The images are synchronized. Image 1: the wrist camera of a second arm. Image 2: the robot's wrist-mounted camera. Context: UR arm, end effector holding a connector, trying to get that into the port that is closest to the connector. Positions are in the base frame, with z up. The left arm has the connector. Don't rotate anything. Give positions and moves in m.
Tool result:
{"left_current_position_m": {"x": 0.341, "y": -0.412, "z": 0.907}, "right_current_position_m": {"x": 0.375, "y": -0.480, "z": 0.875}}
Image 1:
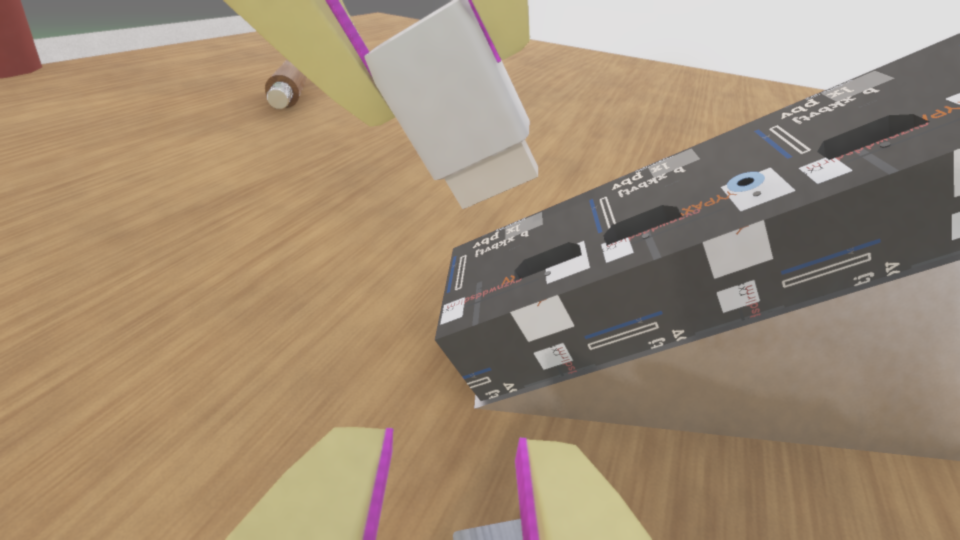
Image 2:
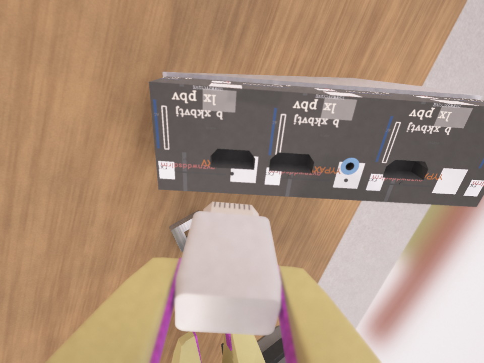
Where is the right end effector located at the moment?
{"x": 0.375, "y": -0.480, "z": 0.875}
